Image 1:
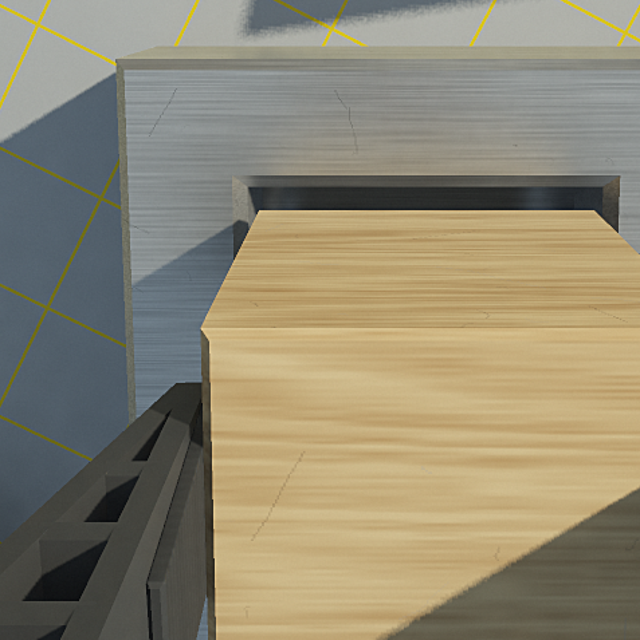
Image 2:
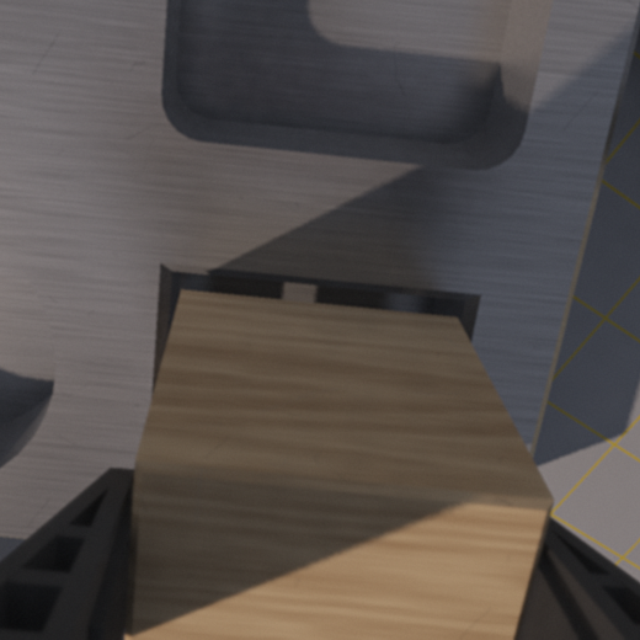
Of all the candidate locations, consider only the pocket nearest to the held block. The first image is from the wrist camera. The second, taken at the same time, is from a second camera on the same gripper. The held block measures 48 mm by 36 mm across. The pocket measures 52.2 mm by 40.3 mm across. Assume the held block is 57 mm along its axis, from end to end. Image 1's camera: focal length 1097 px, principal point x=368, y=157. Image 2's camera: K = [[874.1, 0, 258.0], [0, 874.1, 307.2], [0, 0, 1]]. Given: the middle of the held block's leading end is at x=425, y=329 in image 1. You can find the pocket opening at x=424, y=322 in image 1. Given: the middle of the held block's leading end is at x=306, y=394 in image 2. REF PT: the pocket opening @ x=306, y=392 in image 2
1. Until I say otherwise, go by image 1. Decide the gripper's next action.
It's lined up and straight, so guide it straight in.
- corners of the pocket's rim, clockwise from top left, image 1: x=246, y=189, x=606, y=189, x=596, y=450, x=250, y=450
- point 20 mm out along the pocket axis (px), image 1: x=432, y=369
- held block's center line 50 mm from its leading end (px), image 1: x=450, y=479
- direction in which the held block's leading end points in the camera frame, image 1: [0.00, -0.15, 0.99]
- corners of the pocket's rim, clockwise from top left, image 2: x=171, y=274, x=467, y=304, x=428, y=499, x=157, y=473
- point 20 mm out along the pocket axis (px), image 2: x=311, y=448
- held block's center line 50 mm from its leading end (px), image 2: x=322, y=572
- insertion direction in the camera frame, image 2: [0.01, -0.36, 0.93]
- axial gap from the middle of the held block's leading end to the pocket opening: 1.6 mm
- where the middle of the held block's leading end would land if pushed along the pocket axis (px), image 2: x=306, y=390
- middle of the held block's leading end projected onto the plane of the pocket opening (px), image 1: x=424, y=325
